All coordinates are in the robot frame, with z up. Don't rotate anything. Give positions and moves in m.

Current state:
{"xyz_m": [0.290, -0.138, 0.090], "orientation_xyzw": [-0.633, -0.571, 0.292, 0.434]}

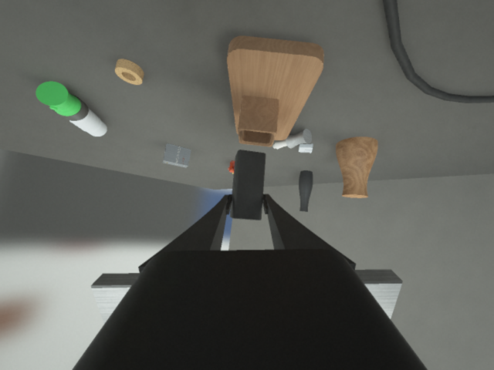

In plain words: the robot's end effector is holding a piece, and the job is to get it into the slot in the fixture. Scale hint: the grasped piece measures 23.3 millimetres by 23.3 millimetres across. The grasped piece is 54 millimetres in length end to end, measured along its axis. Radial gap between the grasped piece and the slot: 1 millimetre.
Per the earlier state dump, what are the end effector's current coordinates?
[0.290, -0.138, 0.090]
